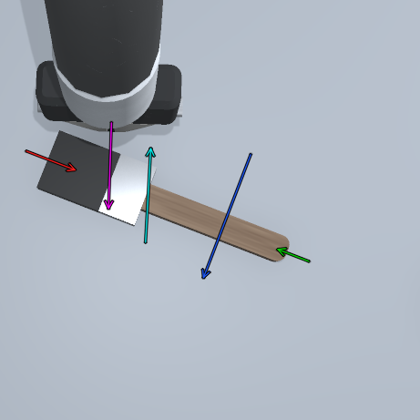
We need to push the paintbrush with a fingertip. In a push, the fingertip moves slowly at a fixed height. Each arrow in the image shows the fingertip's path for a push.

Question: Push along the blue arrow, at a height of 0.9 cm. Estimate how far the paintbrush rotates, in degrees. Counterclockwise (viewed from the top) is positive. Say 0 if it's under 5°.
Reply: -32
